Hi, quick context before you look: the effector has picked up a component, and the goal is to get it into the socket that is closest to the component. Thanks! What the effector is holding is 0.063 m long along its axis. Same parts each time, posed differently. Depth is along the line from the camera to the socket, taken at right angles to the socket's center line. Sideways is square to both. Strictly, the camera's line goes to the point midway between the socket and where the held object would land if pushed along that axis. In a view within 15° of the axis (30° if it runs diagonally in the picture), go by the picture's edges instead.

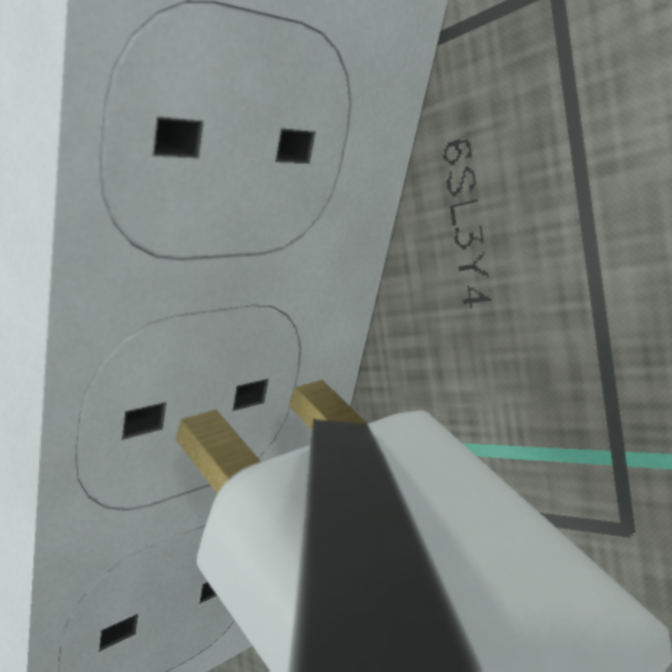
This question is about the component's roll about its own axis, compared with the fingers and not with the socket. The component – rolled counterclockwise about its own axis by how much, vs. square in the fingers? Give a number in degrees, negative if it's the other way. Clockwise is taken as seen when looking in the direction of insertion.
0
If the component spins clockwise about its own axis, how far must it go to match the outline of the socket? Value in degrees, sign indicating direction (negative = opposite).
2
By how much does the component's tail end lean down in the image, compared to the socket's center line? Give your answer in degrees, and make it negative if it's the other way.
9
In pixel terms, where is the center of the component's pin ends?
(252,405)
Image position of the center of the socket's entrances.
(201,406)
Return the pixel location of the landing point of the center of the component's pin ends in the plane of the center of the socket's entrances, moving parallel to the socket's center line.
(210,374)

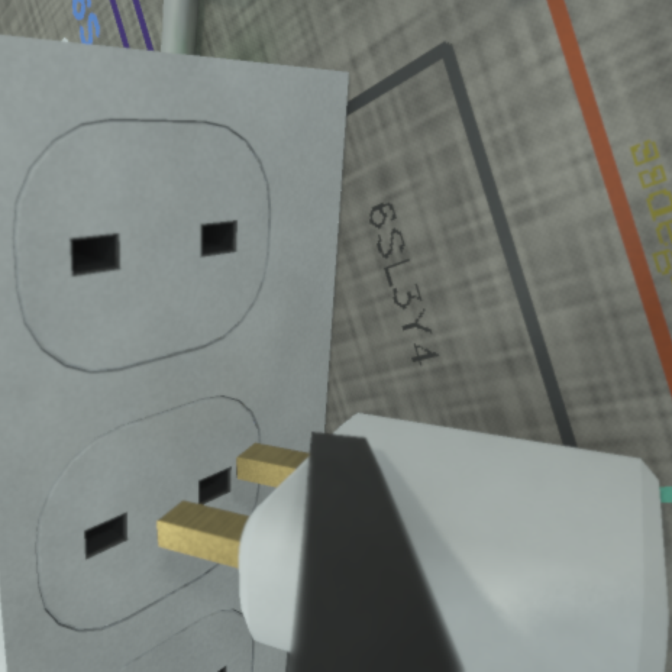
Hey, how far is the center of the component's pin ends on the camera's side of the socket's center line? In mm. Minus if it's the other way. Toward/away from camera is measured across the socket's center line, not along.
5.1
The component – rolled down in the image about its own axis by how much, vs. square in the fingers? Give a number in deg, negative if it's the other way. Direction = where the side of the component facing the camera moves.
-2
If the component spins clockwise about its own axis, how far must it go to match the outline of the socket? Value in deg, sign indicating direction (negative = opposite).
-1
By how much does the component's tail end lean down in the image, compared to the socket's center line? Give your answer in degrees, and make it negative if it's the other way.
-16
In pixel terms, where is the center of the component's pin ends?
(209,488)
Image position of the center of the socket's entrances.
(164,509)
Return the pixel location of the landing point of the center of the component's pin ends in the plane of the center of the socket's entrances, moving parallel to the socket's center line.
(169,463)

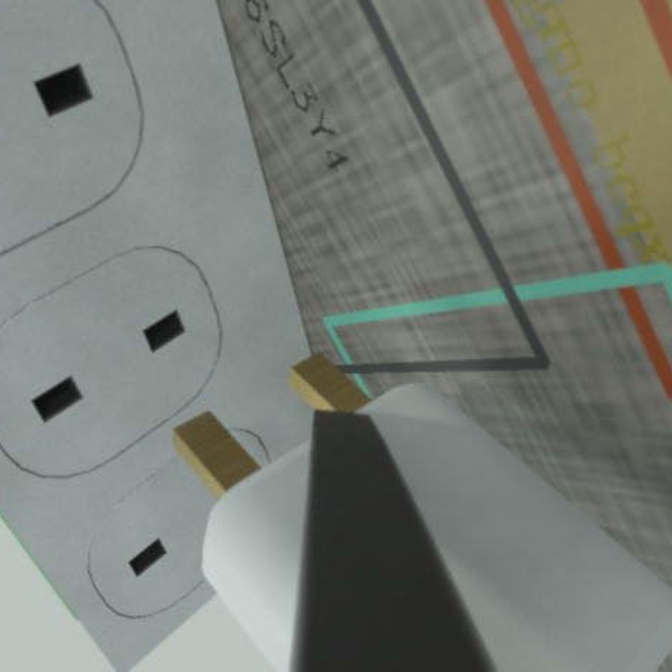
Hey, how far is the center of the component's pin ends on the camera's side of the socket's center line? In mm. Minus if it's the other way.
-4.4
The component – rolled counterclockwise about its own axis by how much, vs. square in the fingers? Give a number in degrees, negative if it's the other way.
15
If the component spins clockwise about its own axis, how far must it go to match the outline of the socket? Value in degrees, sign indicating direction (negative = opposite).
-10
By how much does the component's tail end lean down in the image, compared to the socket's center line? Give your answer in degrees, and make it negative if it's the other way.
10
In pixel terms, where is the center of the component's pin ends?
(248,394)
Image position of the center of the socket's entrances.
(113,363)
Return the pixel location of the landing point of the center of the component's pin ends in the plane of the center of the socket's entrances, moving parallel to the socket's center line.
(160,335)

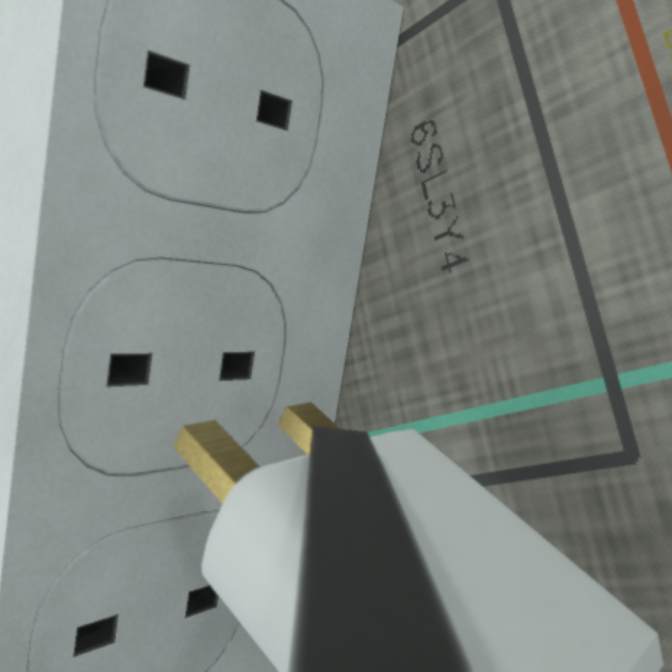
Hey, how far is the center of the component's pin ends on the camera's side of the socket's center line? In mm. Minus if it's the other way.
-4.8
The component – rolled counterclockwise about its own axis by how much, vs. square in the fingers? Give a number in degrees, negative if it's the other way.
-9
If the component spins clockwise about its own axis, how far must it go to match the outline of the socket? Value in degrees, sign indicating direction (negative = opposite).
2
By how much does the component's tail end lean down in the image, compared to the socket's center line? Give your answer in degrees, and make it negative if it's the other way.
18
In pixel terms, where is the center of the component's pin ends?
(246,420)
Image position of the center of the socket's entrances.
(187,367)
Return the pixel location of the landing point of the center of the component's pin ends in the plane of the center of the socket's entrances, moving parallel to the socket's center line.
(197,398)

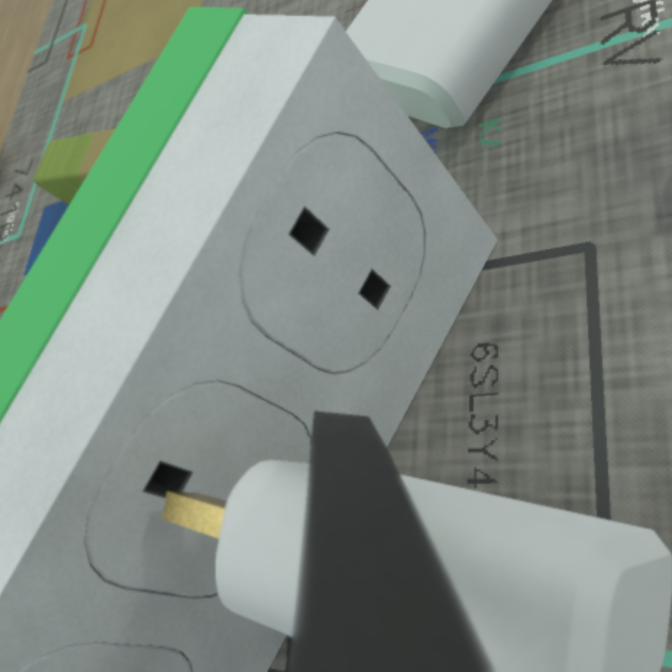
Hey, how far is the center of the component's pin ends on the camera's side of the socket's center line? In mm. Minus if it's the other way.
-0.2
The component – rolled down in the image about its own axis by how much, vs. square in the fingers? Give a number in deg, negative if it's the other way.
-24
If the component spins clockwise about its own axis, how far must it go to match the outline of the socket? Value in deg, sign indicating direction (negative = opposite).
10
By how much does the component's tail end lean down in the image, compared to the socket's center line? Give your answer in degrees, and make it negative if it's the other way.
-16
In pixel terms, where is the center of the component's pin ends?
(225,504)
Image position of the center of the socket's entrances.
(214,496)
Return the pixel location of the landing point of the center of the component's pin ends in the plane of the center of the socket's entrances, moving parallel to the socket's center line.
(215,496)

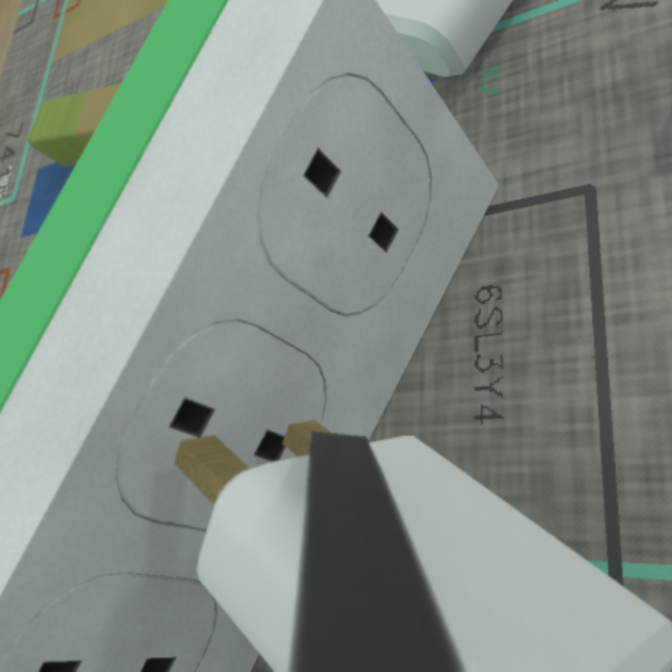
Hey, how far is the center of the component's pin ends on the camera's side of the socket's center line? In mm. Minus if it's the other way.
3.5
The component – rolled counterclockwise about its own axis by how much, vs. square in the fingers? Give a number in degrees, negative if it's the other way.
-9
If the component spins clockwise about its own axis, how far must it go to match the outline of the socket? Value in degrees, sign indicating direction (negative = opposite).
23
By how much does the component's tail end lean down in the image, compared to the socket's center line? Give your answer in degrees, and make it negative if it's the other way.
7
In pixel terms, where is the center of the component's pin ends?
(248,438)
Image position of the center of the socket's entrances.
(235,433)
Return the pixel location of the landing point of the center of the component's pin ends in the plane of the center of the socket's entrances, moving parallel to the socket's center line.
(225,423)
